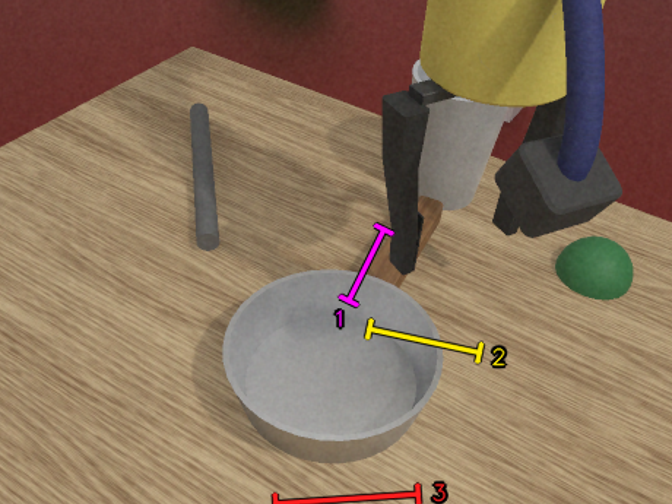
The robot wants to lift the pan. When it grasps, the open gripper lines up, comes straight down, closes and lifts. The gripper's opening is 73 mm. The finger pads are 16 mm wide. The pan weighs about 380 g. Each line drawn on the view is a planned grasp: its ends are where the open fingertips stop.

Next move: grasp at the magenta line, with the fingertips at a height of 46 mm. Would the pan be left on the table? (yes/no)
yes
